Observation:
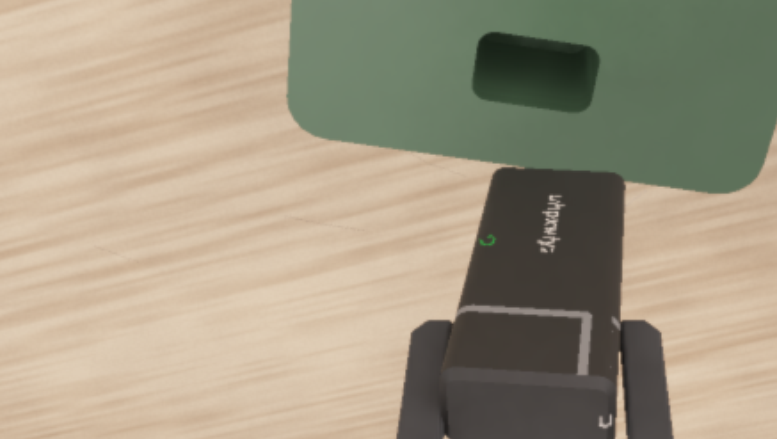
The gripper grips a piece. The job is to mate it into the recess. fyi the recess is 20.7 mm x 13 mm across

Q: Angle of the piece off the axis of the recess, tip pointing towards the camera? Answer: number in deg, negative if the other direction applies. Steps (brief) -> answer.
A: If it were straight, the piece would be seen about 33° from end-on
It's seen about 34° from end-on
Its tail end leans 34 - 33 = 1° further from the camera, so its tip points nearer to the camera
Answer: 1
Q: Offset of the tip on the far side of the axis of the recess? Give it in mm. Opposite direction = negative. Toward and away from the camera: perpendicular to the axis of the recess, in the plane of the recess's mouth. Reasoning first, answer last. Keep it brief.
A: Tip at (558, 199), recess at (535, 73)
Gap along the axis ≈ 30.2 mm
Pushed straight in, it lands at (556, 102)
Its miss has a component of 29.2 px further from the camera
Scale that way ≈ 5.25 px/mm
Offset = 29.2 / 5.25 = 5.6 mm
Answer: 5.6
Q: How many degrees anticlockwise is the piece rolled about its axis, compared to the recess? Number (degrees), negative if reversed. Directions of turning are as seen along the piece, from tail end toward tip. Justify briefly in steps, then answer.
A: Across its tip, its midline runs from (499, 196) to (618, 202)
Matched to the recess, that would run from (500, 188) to (617, 210)
So it's rolled about 9° anticlockwise
Answer: 9
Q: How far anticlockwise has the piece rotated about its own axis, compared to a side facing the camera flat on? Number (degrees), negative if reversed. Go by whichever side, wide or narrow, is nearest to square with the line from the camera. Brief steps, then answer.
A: Across its tip, its midline runs from (499, 196) to (618, 202)
Square to the camera, that would run from (499, 190) to (617, 208)
So it's rolled about 7° anticlockwise
Answer: 7
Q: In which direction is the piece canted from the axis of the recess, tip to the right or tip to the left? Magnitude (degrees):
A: 5° right
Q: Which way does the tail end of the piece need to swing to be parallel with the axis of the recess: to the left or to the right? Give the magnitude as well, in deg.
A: 5° right
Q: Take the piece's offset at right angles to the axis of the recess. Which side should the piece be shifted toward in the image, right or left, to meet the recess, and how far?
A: Left, 3.6 mm
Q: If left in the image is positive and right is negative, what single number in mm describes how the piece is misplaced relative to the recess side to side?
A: -3.6 mm
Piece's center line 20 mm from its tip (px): (546, 286)
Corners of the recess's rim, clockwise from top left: (479, 29), (603, 47), (588, 115), (469, 98)
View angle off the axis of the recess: 26°
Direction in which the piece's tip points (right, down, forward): [0.09, -0.47, 0.88]
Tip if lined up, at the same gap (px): (533, 166)
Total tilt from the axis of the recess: 5°
